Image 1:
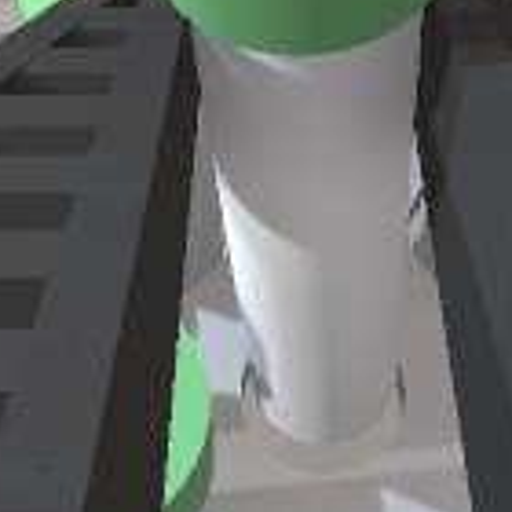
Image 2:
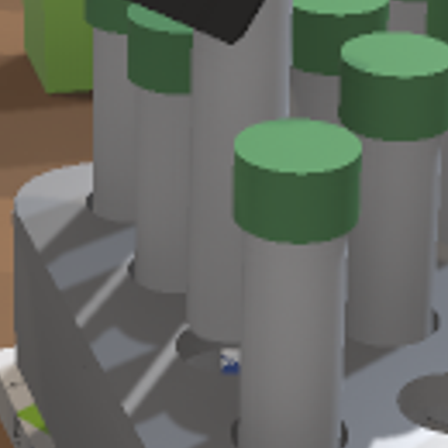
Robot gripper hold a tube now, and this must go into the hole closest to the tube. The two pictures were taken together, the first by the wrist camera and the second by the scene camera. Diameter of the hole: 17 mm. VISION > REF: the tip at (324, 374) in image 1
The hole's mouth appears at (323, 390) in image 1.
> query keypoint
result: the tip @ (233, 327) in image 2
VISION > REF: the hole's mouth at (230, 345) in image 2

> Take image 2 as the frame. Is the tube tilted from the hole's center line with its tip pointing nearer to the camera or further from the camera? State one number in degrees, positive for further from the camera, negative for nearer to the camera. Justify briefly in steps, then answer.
Tip at (233, 327)
30 mm back along its center line: (238, 143)
If it were straight, that would be at (237, 148)
The difference has a component of 5.2 px further from the camera
At about 2.85 px/mm, that's 5.2 / 2.85 = 1.8 mm
Its tail end leans asin(1.8 / 30) = 3° that way, so its tip points nearer to the camera
So: -3
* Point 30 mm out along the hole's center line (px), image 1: (336, 258)
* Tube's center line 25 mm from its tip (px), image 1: (318, 268)
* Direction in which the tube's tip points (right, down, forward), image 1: [0.04, 0.61, 0.79]
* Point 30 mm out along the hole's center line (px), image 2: (234, 167)
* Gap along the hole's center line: 3.2 mm
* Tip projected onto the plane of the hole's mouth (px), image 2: (233, 345)
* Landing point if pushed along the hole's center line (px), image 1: (322, 386)
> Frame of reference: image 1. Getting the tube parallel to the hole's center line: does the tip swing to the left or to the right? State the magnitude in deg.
3° left
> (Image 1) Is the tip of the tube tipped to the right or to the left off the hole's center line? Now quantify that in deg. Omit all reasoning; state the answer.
3° right
